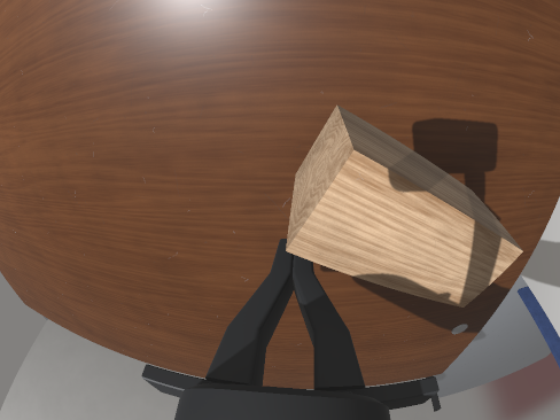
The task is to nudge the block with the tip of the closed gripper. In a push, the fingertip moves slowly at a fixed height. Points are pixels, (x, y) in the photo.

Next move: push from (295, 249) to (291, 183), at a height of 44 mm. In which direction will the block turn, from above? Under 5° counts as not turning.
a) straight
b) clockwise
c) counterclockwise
b
